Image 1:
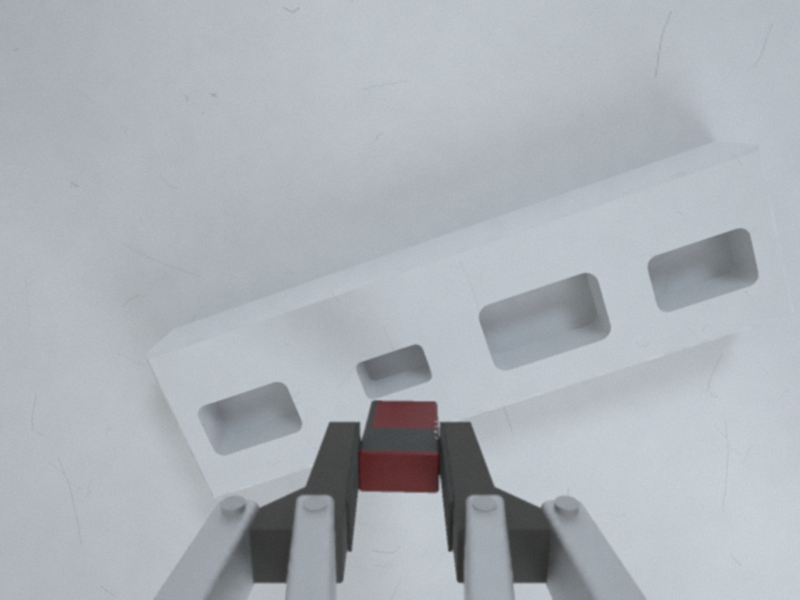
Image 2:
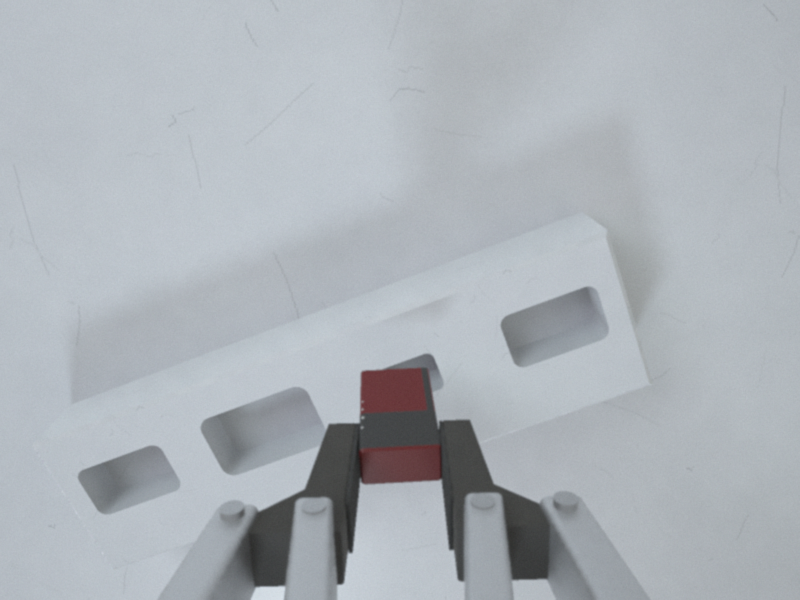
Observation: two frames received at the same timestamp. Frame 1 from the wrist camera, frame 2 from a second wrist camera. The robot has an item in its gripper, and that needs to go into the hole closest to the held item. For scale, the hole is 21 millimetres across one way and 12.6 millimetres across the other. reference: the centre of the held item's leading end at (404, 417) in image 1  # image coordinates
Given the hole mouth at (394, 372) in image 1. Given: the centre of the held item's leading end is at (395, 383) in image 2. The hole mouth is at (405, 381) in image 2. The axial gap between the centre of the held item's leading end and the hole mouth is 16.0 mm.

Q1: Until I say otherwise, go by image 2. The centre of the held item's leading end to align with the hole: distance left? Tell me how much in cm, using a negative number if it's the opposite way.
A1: -0.3

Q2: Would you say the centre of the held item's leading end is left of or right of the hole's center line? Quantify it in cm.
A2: 0.3 cm left

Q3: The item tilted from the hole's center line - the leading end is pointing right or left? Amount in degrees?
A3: 2° left

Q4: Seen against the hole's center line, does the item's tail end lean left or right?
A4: right

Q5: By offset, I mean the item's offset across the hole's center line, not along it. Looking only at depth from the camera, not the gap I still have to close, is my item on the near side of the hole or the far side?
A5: It's on the near side.

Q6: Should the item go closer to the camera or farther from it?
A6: Farther

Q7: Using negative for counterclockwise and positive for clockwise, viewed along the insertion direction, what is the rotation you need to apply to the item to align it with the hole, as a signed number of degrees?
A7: -19°

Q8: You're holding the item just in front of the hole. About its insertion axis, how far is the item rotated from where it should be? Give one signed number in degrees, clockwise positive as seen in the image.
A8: +19°

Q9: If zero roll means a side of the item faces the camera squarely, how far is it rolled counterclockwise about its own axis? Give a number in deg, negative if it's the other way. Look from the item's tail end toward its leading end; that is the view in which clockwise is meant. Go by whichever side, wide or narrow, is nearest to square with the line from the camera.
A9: -2

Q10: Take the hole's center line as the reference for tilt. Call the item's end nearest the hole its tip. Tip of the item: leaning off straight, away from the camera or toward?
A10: Toward

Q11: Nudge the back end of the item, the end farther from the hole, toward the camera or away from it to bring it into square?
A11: Toward the camera
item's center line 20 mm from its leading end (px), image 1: (401, 445)
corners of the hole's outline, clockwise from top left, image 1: (353, 364), (420, 342), (434, 379), (368, 401)
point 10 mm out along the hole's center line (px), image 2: (406, 396)
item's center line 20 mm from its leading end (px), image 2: (398, 426)
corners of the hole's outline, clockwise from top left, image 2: (365, 375), (431, 351), (446, 387), (381, 410)
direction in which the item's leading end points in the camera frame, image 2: [-0.05, -0.40, 0.91]
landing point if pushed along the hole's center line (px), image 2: (394, 360)
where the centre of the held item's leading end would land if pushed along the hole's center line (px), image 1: (404, 393)
